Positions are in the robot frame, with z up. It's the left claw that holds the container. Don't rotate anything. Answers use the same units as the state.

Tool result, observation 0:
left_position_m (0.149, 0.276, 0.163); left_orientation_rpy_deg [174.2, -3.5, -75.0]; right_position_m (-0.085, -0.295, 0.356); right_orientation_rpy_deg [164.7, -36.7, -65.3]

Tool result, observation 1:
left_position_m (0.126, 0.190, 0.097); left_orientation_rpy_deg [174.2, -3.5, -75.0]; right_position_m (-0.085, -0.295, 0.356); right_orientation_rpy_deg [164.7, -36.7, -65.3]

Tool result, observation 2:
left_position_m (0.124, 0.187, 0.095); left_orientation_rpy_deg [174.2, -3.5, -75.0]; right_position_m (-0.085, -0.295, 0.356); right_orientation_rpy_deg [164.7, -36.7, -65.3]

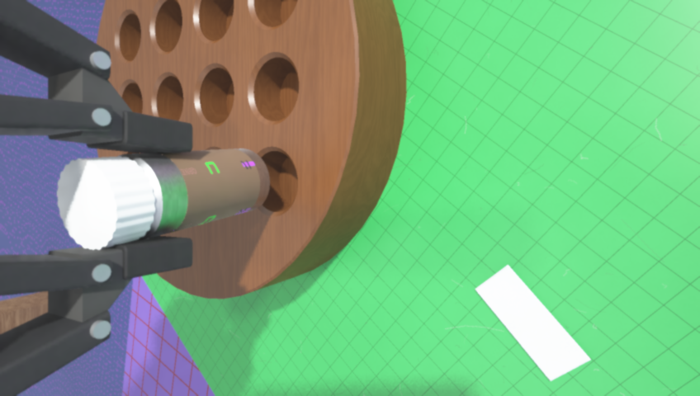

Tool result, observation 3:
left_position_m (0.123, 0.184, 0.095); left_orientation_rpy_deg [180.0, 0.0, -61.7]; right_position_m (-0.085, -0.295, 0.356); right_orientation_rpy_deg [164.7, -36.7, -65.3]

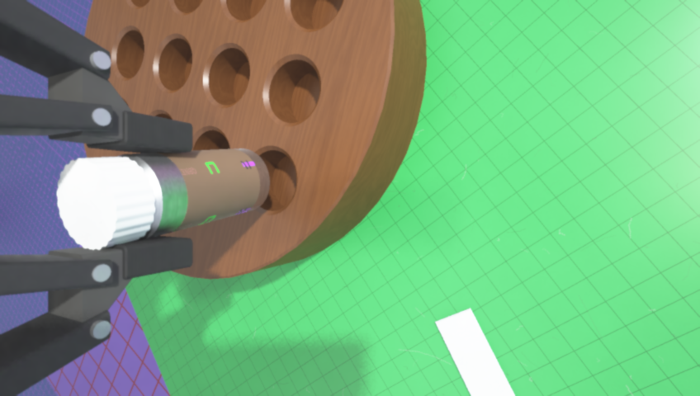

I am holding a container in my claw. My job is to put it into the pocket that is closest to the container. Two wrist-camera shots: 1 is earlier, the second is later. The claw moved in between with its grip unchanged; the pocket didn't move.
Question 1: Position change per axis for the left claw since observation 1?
(-0.003, -0.006, -0.002)
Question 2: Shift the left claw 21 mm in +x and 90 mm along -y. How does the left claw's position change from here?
(0.021, -0.090, 0.000)
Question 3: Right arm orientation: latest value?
[164.7, -36.7, -65.3]
